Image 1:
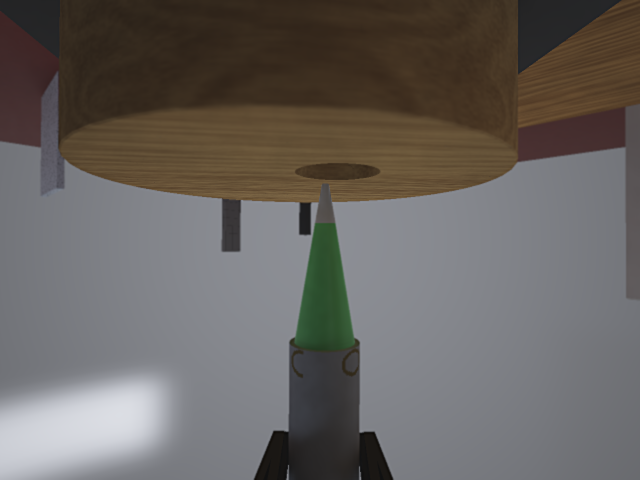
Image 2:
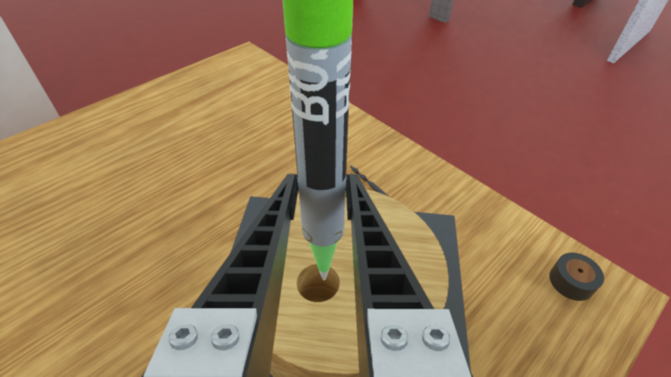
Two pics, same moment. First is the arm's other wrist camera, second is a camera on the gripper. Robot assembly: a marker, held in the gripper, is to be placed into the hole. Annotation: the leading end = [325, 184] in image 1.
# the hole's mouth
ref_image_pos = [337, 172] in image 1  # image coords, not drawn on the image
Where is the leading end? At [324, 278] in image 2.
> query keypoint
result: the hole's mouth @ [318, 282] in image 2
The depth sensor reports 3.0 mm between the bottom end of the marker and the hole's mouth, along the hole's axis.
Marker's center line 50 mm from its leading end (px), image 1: [324, 369]
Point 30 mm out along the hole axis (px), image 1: [336, 284]
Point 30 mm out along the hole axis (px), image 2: [316, 249]
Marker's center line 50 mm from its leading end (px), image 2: [322, 218]
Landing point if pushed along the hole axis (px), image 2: [324, 281]
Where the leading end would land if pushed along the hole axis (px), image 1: [325, 172]
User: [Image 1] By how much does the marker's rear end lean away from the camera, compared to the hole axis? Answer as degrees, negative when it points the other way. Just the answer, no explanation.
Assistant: 0
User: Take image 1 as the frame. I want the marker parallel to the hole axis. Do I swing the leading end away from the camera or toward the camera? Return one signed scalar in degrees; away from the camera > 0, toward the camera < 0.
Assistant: 0
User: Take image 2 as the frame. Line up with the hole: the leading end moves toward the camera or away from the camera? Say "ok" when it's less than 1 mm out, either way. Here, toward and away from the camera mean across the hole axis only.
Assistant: ok
